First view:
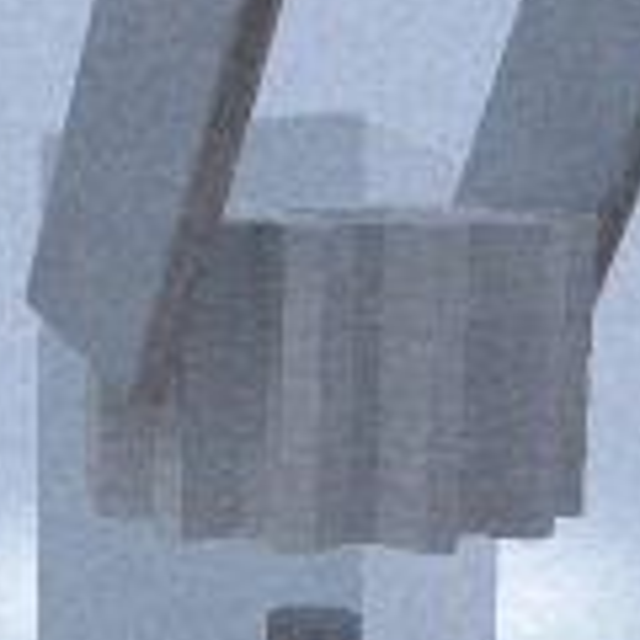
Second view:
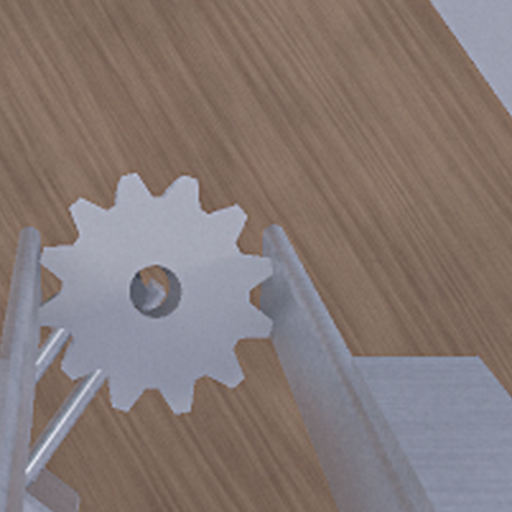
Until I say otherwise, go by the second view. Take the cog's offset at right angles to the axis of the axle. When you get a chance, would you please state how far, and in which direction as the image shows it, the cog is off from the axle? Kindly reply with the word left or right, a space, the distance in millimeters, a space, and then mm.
right 2.8 mm
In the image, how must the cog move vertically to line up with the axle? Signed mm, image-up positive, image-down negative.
-1.8 mm
